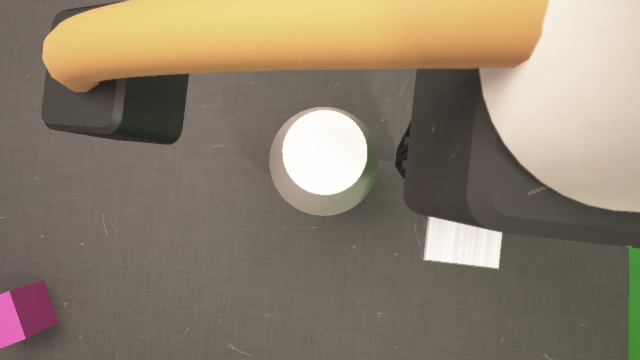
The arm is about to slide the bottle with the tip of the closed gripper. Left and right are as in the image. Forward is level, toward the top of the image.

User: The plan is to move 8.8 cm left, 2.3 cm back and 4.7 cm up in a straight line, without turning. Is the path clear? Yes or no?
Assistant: No
